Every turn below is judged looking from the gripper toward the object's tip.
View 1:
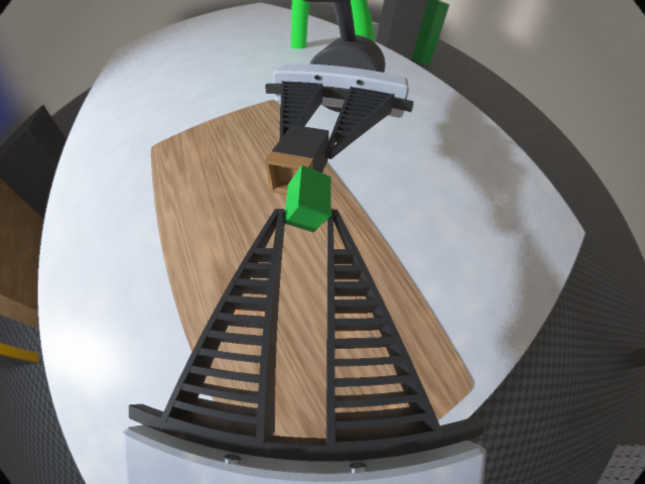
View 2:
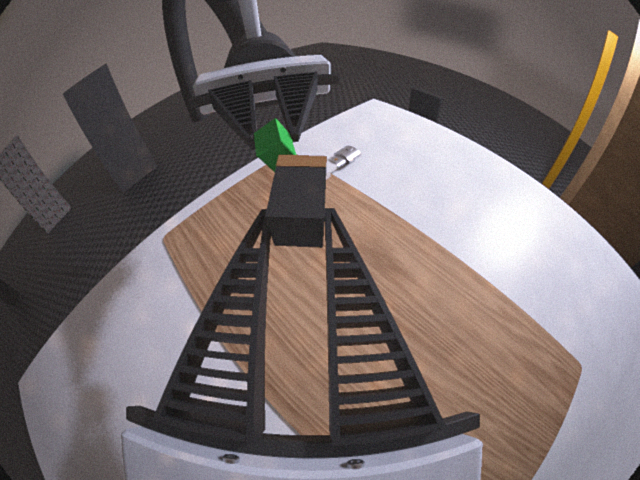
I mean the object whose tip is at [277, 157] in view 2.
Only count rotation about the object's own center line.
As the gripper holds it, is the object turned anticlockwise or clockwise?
Clockwise
